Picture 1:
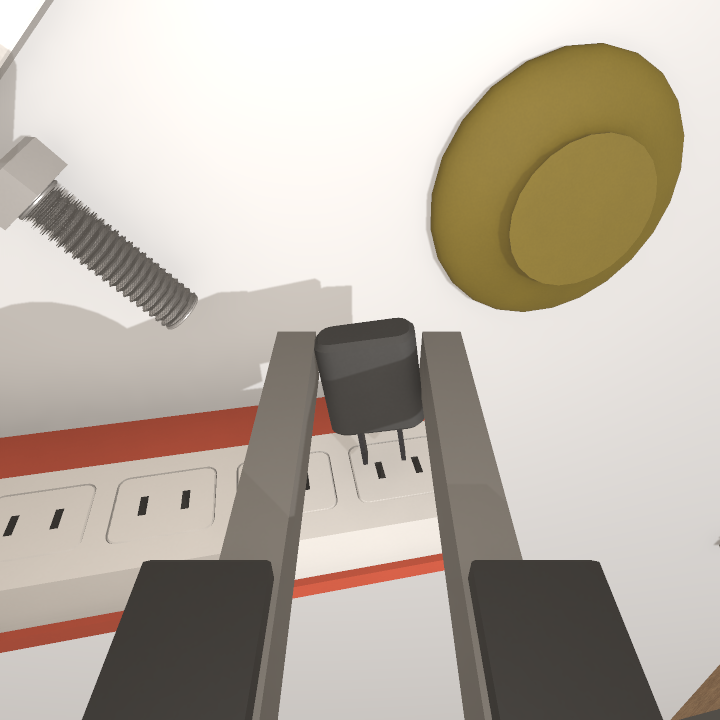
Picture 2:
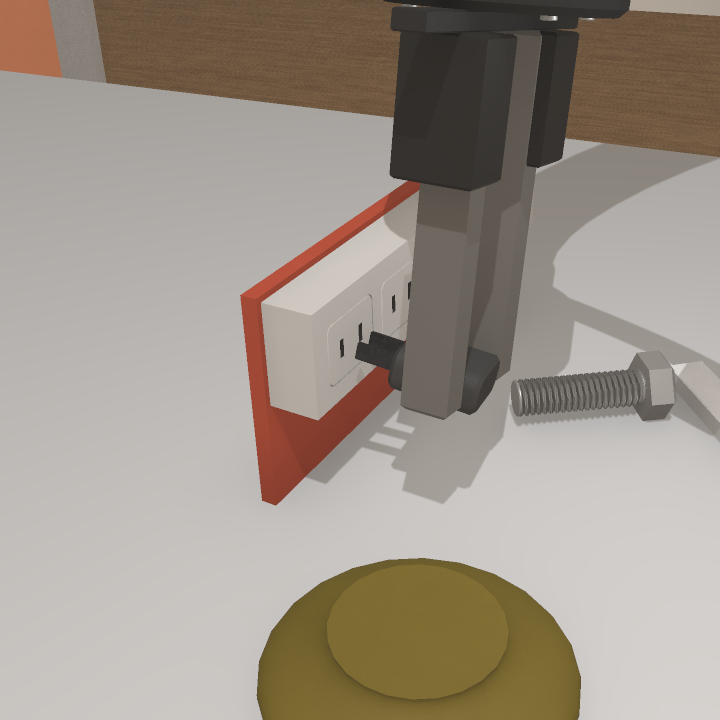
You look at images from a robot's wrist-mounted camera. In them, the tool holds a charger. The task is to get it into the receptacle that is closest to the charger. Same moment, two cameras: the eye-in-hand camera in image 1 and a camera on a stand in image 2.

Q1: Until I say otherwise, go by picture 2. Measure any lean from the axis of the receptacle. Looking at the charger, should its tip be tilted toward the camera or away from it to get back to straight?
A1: away

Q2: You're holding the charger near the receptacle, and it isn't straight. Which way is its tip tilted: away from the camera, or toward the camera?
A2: toward

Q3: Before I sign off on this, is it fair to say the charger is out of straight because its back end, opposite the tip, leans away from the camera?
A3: Yes

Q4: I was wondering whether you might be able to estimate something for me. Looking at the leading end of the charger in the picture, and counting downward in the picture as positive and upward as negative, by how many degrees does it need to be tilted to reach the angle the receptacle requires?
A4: +4°

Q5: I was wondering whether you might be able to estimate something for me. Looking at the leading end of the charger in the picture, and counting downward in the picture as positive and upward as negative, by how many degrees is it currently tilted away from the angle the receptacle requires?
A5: -4°

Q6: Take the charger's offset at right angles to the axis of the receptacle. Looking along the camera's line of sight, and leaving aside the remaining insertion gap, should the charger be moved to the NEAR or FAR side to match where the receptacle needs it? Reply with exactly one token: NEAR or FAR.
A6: NEAR
